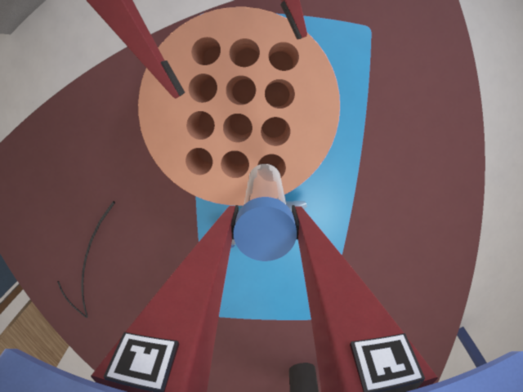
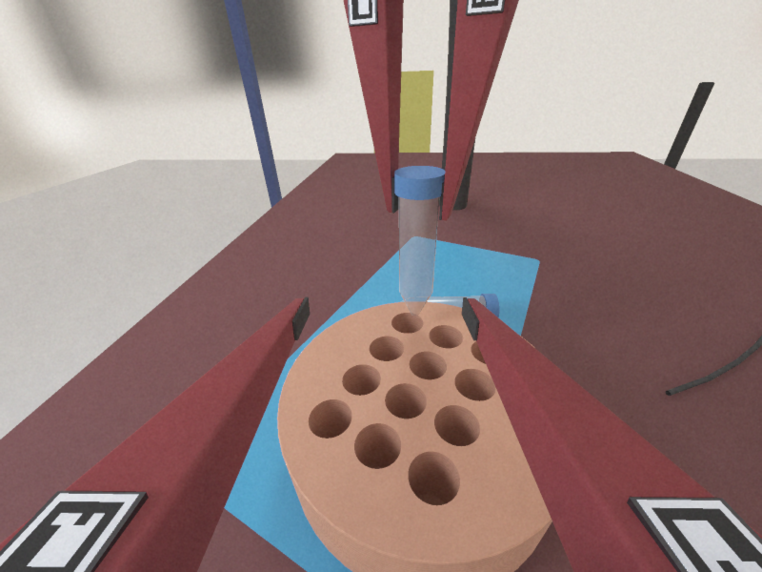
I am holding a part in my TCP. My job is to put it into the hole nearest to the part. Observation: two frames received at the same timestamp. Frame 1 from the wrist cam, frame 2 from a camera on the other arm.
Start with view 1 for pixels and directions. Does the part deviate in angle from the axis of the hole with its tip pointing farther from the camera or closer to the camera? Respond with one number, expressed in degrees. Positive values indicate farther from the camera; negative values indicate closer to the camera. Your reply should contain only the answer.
0
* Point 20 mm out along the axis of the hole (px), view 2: [407, 304]
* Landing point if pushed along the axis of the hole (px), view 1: [264, 167]
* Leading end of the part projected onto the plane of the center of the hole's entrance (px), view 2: [414, 324]
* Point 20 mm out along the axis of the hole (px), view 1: [272, 173]
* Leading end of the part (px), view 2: [415, 313]
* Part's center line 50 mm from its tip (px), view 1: [264, 190]
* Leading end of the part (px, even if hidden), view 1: [264, 171]
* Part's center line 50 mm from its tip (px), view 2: [416, 262]
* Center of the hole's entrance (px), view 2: [407, 322]
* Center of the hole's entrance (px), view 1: [271, 167]
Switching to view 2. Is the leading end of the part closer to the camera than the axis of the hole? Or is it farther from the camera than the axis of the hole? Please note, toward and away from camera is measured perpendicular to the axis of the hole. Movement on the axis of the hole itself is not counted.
Closer
